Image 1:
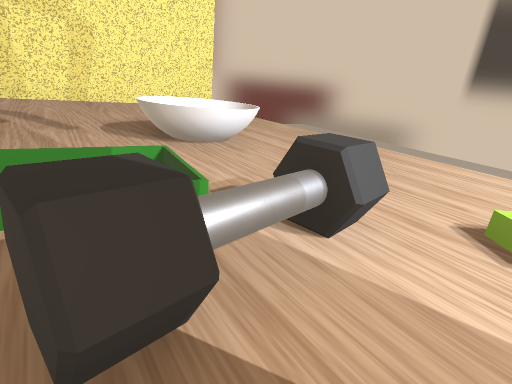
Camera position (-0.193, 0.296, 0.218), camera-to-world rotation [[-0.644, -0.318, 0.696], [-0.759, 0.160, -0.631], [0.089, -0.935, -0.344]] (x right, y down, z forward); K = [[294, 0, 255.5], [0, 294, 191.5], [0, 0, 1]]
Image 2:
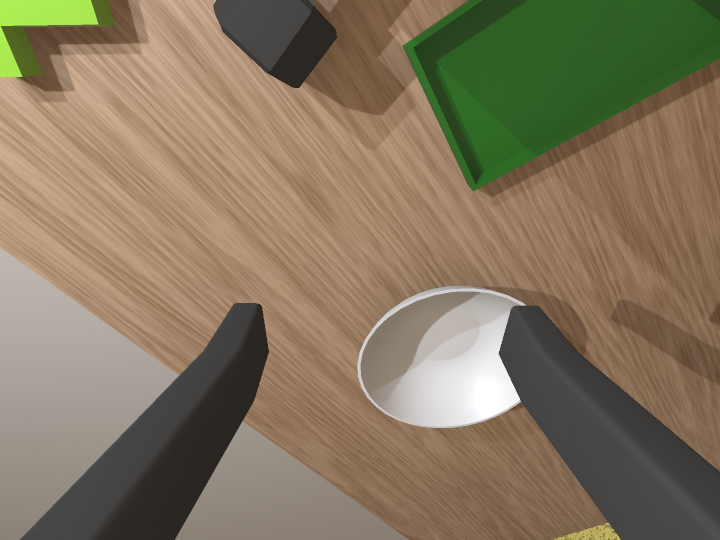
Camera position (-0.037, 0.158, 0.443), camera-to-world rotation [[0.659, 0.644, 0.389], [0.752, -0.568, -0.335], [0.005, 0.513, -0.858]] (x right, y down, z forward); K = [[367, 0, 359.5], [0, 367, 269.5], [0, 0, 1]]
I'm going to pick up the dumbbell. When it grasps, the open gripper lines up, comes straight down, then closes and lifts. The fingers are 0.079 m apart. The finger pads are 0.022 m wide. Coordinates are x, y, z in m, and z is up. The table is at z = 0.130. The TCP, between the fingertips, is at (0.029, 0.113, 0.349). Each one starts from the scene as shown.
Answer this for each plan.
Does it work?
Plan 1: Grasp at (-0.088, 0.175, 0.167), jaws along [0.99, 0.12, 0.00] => No
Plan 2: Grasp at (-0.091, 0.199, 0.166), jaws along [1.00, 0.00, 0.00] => No
